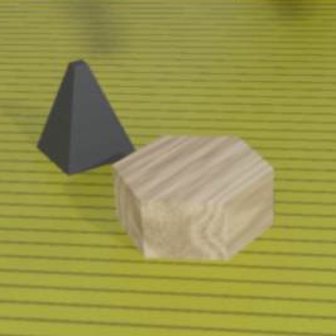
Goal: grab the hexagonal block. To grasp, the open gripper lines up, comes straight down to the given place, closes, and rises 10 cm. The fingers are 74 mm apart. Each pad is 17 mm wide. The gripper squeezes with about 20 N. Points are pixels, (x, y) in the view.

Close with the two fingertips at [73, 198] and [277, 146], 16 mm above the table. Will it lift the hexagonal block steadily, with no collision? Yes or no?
Yes
